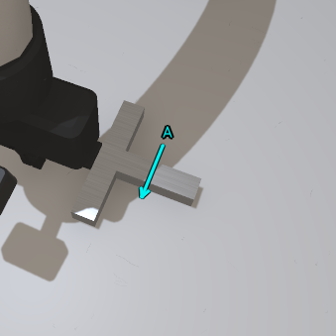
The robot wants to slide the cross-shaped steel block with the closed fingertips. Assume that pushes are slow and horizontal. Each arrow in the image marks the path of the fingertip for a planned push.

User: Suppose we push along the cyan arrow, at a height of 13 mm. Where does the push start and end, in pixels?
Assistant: From [162, 145] to [141, 196]

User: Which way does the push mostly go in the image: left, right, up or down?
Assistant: down

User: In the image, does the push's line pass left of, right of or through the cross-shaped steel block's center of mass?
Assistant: Right of it

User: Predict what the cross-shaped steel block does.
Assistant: It slides, and turns clockwise by about 25° (seen from above).
